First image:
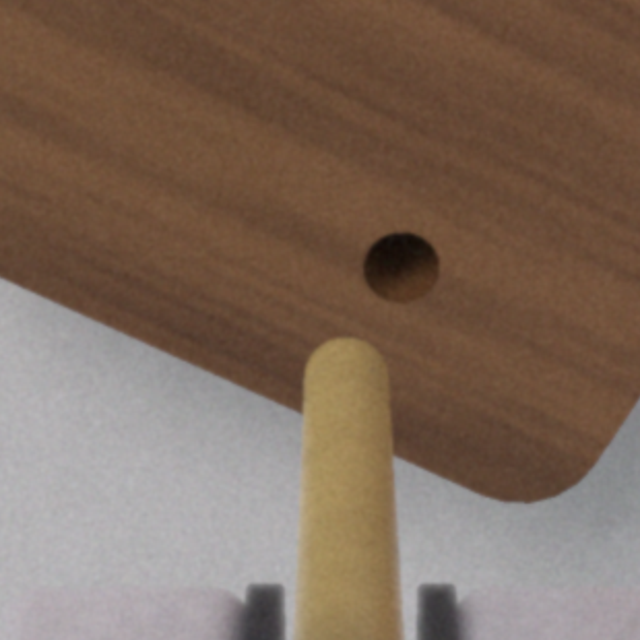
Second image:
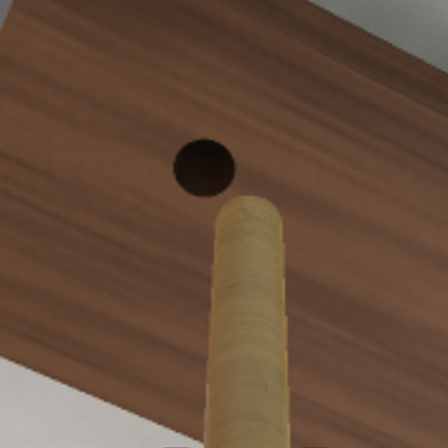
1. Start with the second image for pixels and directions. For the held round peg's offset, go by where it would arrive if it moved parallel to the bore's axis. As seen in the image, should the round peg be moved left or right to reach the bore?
Left
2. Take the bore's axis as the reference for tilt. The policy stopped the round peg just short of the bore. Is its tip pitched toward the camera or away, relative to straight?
Its tip is pitched toward the camera.
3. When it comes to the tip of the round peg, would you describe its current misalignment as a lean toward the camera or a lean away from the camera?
Toward
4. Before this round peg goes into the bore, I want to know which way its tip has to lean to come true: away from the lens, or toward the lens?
Away from the lens
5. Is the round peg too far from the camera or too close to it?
Too close to the camera, by 1.4 mm.
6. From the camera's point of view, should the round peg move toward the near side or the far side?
Toward the far side.
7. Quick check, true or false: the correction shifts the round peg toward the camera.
False
